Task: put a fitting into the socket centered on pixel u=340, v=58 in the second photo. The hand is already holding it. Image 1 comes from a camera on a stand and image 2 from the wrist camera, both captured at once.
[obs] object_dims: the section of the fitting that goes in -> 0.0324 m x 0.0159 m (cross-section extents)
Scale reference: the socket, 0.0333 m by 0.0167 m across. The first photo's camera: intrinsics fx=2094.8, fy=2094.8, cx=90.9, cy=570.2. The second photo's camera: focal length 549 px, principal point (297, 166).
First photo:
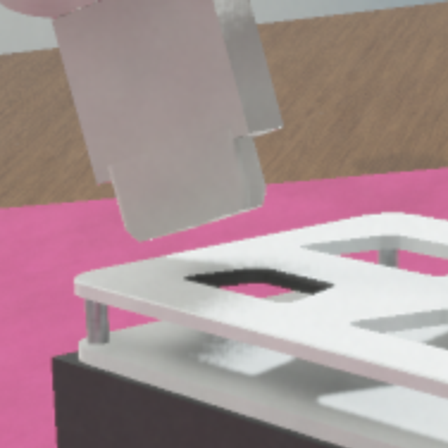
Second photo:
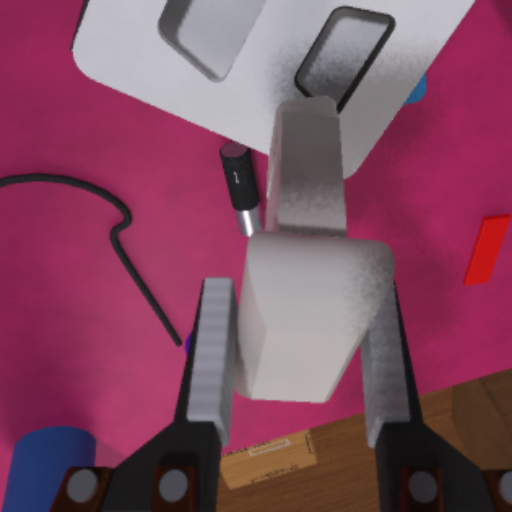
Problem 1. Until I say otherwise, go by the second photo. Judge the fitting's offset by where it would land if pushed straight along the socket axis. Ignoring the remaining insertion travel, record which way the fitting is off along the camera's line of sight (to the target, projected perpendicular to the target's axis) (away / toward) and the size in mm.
Away, 13 mm
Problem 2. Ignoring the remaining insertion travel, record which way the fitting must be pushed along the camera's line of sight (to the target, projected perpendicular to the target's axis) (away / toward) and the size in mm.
Toward, 13 mm
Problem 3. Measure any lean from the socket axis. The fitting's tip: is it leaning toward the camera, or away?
toward
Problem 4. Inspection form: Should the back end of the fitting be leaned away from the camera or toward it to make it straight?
The back end should be leaned 15° toward the camera.
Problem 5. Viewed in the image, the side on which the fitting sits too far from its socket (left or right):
Left
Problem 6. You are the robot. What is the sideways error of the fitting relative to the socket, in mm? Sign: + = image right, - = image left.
-18 mm
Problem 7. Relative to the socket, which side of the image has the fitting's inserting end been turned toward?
Right
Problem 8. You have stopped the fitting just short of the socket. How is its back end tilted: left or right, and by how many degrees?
Left, 11°
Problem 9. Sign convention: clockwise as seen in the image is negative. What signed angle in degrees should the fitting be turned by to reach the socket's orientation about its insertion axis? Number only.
-22
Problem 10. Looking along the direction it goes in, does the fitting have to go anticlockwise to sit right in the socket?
No
